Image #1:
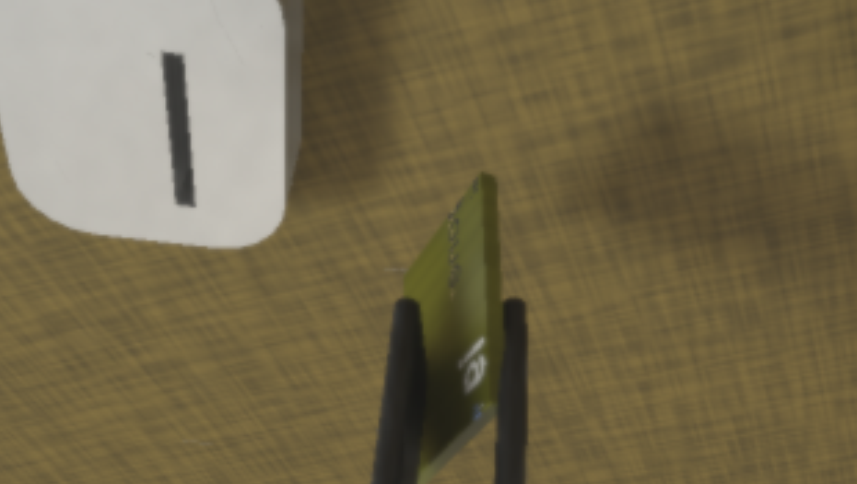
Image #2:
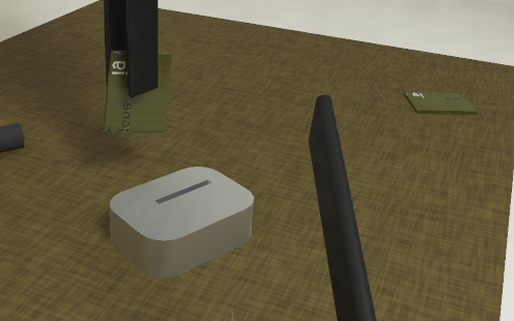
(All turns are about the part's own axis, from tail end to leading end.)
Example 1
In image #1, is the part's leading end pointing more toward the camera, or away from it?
Away
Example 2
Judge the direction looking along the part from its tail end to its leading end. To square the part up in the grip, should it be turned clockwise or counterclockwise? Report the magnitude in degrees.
Counterclockwise, 29°
